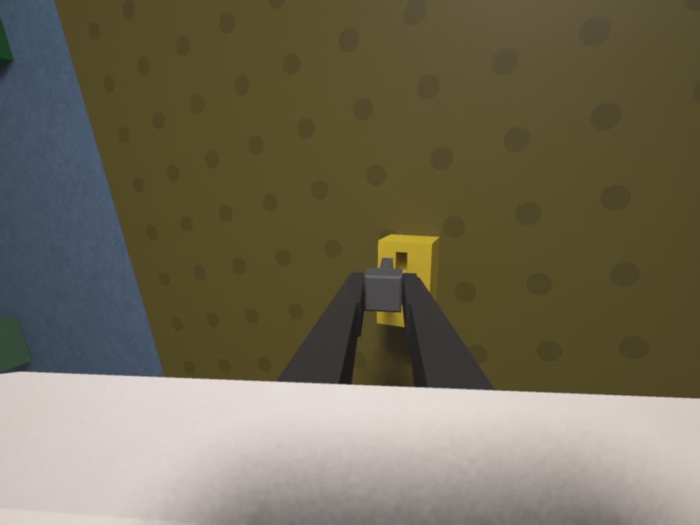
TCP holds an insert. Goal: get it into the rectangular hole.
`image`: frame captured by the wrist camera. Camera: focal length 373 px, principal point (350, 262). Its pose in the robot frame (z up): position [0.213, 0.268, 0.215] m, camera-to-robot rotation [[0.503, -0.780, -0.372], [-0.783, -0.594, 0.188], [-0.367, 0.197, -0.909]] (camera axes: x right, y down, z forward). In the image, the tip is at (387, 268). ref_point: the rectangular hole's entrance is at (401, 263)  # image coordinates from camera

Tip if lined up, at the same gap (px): (397, 266)

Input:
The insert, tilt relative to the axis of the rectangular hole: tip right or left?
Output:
Left

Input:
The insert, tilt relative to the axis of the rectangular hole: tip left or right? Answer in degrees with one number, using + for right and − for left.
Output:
-14

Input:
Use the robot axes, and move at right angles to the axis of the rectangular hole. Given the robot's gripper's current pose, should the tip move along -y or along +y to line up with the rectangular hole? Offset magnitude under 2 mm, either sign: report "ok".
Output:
-y
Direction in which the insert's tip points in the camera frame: [0.14, -0.22, 0.97]

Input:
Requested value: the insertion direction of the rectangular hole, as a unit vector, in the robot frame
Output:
[0.00, 0.00, -1.00]

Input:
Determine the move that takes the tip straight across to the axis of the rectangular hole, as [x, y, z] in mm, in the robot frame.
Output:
[3.8, -3.6, 0.0]
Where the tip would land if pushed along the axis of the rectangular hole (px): (391, 264)
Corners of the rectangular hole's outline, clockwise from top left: (395, 252), (407, 253), (406, 274), (395, 272)

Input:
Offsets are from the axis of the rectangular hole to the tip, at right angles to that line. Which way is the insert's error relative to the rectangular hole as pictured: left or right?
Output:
Left
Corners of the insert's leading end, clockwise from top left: (382, 257), (393, 257), (392, 278), (381, 278)
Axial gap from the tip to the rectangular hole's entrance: 8.4 mm
